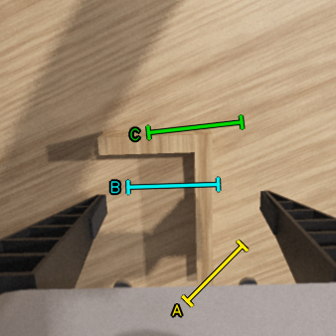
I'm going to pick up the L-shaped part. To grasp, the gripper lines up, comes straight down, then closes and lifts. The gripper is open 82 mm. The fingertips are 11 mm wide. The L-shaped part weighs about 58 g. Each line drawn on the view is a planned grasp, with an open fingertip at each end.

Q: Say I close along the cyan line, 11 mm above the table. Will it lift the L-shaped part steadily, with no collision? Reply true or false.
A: true
